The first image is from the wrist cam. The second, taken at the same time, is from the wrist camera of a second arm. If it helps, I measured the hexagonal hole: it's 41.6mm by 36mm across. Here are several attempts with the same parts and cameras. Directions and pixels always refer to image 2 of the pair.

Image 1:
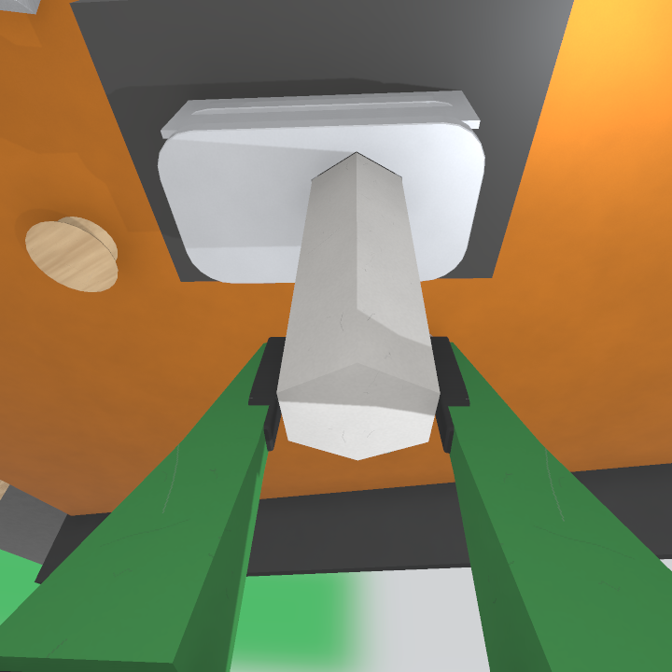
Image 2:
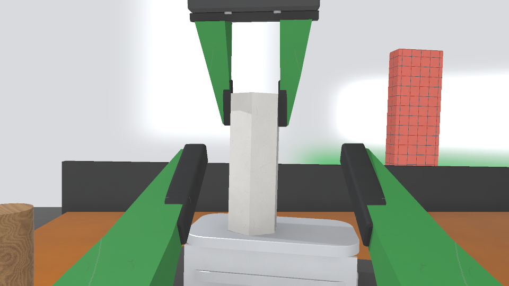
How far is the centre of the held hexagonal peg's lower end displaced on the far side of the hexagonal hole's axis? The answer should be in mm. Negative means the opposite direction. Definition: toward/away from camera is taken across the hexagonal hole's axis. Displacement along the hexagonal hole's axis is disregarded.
0.0

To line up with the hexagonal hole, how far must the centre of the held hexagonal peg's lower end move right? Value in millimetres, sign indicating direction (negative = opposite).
0.0

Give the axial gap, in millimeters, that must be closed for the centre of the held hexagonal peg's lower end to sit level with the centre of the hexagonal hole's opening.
0.2 mm

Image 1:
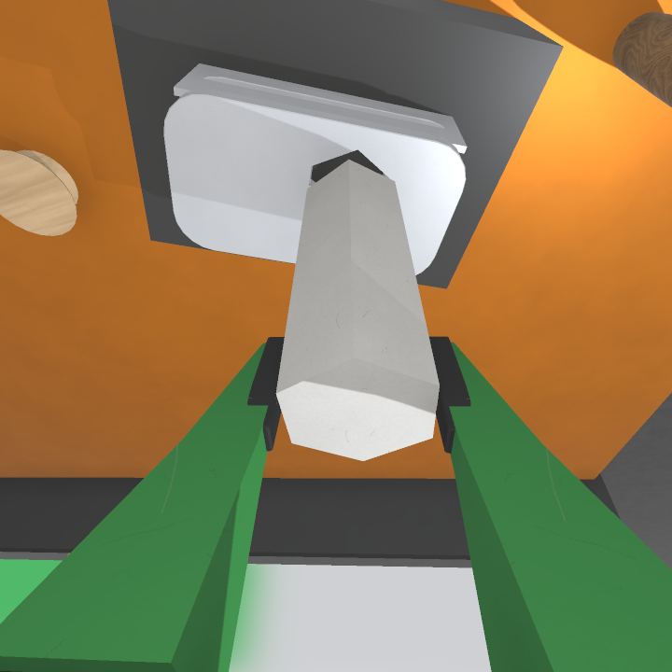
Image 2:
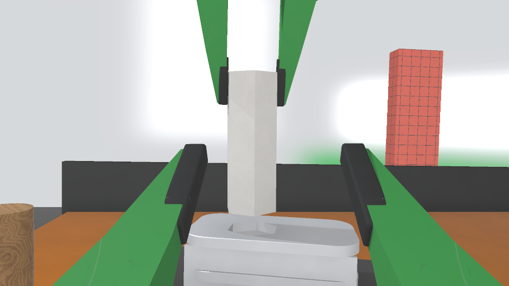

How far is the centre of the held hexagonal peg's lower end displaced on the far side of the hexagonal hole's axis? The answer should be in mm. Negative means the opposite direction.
-2.3

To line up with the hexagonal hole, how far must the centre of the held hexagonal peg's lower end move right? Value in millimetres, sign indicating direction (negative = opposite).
1.9

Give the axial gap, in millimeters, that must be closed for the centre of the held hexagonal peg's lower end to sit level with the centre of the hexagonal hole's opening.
15.6 mm

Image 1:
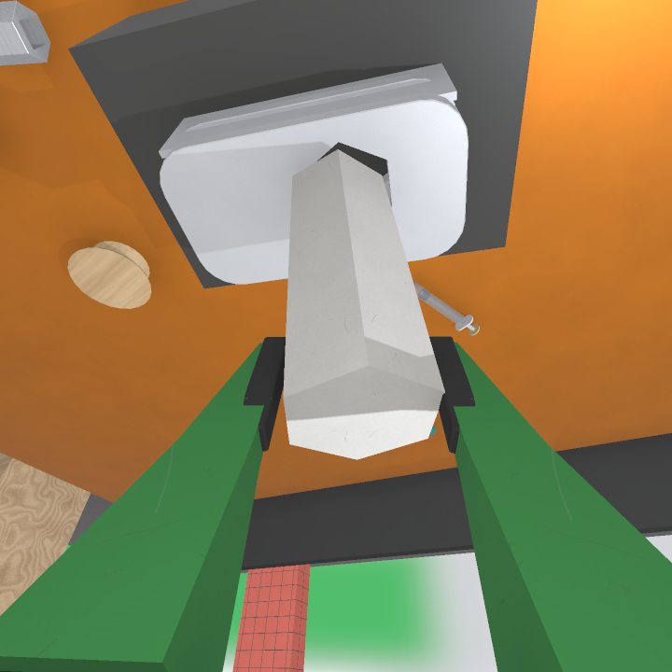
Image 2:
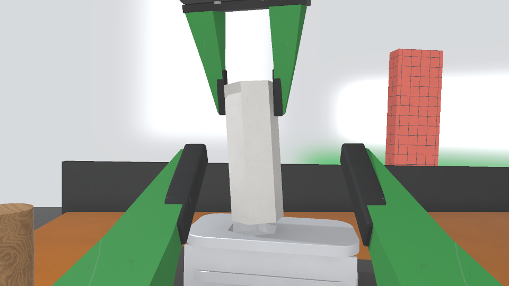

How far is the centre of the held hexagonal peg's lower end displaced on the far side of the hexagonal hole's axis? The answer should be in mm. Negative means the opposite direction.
-2.0

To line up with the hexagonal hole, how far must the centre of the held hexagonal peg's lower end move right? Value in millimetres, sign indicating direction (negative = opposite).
-3.9

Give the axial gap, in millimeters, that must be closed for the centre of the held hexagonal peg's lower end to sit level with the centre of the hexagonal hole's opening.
8.5 mm

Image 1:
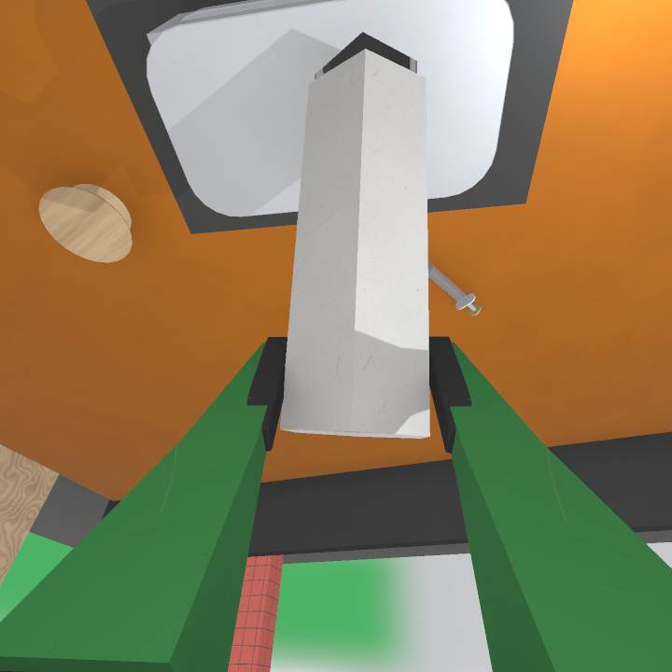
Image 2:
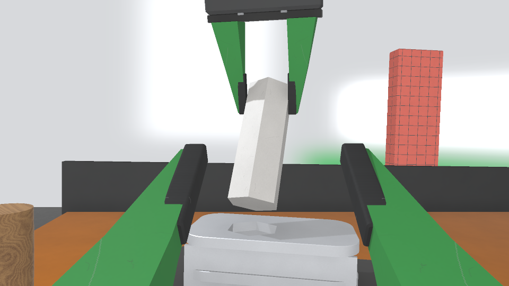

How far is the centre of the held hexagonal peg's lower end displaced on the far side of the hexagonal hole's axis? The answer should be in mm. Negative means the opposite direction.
-3.9

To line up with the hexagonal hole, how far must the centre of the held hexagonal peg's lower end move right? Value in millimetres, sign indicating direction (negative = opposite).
0.7

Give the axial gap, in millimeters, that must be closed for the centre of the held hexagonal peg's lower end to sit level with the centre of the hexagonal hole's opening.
19.8 mm

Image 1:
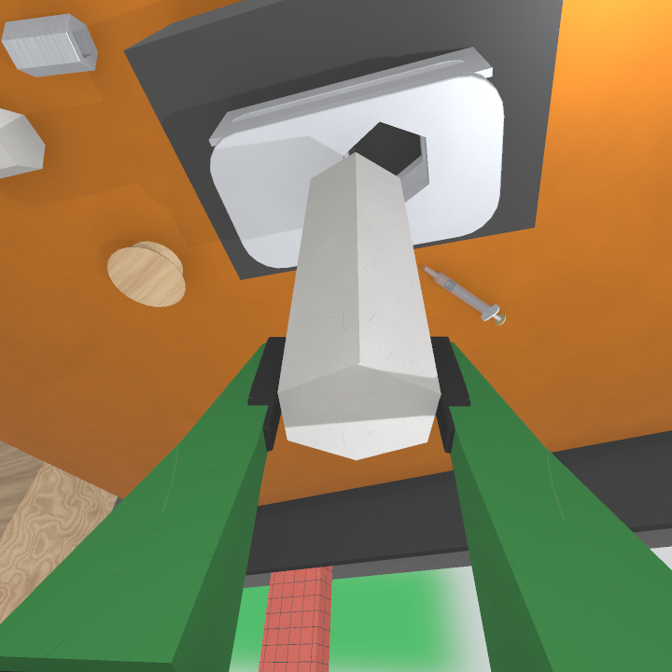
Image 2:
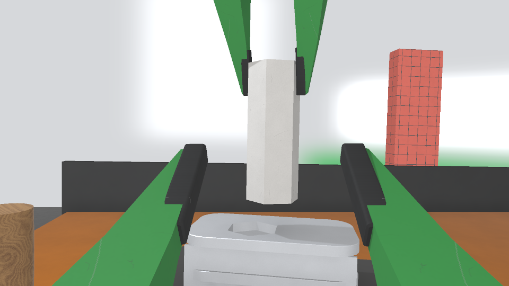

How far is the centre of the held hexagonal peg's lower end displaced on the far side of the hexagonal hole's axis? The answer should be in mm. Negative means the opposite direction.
-1.8

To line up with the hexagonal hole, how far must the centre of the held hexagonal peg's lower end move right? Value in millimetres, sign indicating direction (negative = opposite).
-14.5

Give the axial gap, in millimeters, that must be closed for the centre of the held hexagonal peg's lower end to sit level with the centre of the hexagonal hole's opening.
23.7 mm
